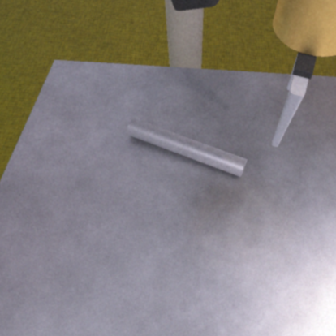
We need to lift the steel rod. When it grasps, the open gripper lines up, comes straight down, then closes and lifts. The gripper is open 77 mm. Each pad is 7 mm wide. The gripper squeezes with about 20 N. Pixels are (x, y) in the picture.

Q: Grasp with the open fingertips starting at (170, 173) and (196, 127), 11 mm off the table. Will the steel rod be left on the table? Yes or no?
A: No
